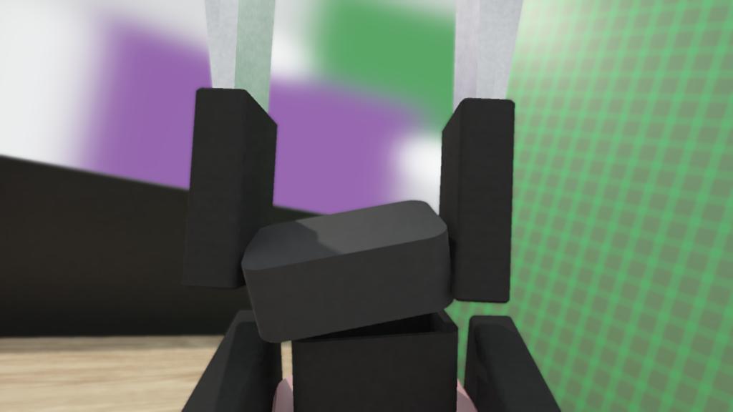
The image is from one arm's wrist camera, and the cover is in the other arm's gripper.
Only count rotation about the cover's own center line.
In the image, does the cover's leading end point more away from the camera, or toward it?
away
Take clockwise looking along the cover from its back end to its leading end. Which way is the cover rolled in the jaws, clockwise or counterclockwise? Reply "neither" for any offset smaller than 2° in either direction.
counterclockwise
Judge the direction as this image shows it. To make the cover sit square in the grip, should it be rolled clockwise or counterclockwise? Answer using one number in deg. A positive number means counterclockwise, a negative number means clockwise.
-8.9
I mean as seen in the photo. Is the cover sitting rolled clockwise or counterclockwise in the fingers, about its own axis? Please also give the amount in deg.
8.9° counterclockwise
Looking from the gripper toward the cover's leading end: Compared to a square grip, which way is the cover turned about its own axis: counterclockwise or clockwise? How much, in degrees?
8.9° counterclockwise
